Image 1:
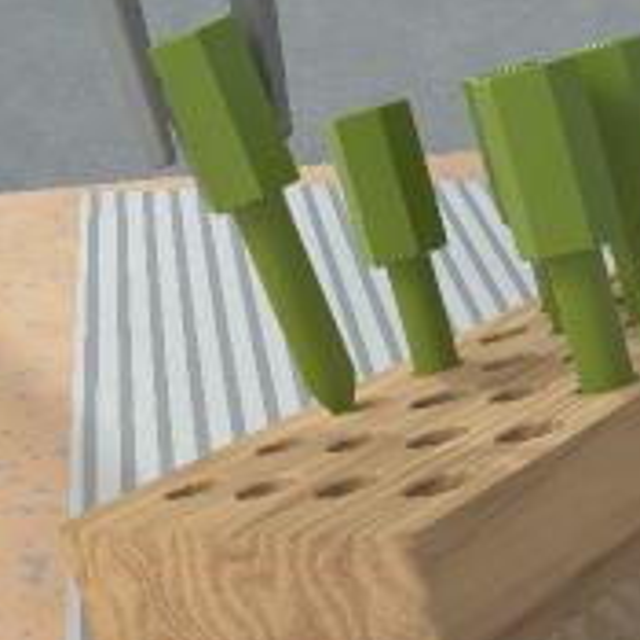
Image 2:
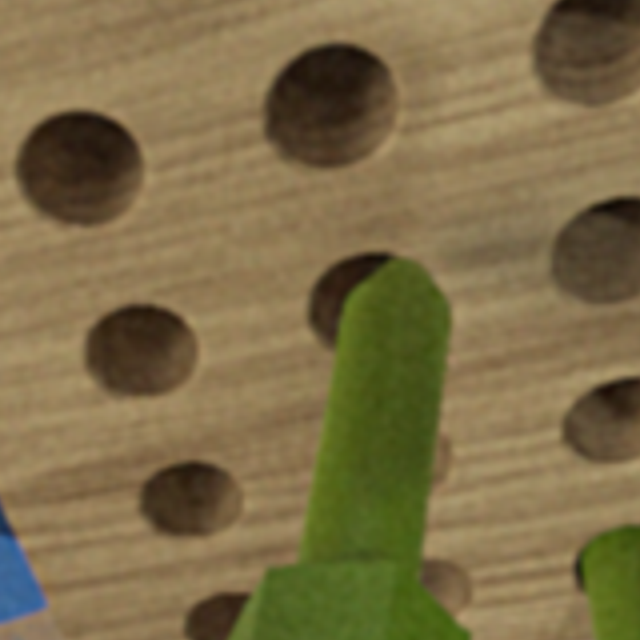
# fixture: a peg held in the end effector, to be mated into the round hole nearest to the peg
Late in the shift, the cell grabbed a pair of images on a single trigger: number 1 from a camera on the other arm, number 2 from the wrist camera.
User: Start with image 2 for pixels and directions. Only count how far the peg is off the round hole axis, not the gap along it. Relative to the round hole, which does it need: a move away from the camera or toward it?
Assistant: away
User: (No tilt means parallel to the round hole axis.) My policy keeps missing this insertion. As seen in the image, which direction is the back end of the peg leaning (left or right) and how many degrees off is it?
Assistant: Left, 8.8 degrees
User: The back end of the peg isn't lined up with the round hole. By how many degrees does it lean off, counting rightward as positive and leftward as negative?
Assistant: -8.8°
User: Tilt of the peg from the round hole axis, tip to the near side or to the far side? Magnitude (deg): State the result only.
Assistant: 1.3 degrees to the near side
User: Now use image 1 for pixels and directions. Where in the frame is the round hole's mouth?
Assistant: (357, 440)
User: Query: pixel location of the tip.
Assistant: (343, 409)
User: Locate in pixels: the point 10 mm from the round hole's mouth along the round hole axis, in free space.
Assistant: (342, 388)
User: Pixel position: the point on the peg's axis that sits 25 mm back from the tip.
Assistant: (292, 288)
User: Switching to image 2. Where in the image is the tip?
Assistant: (404, 278)
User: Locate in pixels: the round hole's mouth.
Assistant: (370, 307)
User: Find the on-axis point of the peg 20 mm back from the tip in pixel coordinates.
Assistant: (380, 426)
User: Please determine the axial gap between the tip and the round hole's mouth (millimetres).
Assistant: 5
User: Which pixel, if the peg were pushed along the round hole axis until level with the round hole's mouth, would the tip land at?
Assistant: (401, 247)
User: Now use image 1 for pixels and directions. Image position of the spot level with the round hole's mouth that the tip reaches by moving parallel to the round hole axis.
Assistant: (350, 434)
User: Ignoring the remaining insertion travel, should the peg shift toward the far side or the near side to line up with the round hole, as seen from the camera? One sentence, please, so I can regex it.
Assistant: It should shift toward the near side.
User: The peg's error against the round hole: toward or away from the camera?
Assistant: Away
